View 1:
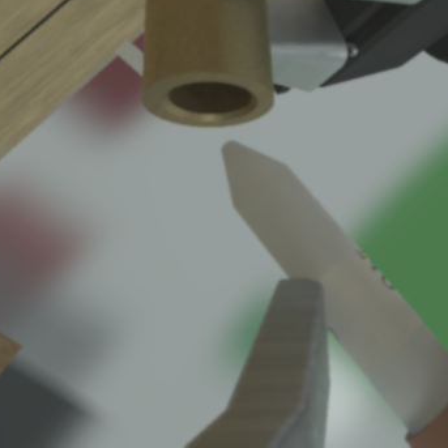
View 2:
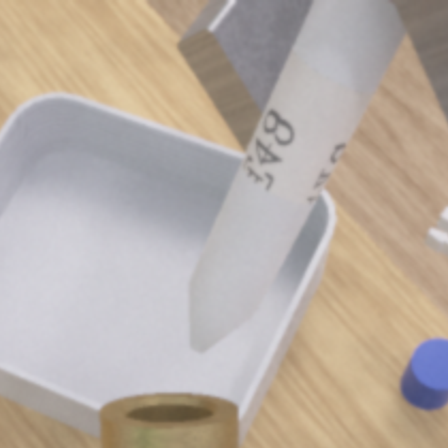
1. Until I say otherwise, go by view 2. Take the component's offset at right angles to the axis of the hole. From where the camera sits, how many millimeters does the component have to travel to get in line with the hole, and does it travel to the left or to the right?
5.2 mm, to the left
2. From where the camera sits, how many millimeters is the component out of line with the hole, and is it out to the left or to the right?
5.2 mm, to the right
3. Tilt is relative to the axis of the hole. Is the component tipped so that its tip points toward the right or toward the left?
Its tip points toward the left.
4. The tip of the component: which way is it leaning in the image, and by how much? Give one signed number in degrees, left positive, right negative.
21.9°
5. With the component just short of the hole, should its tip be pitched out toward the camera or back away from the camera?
Out toward the camera
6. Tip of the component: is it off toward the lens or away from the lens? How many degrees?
Away from the lens, 25.7°
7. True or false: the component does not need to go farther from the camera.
False
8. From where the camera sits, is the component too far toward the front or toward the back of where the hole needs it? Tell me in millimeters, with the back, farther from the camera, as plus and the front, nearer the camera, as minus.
-1.1 mm
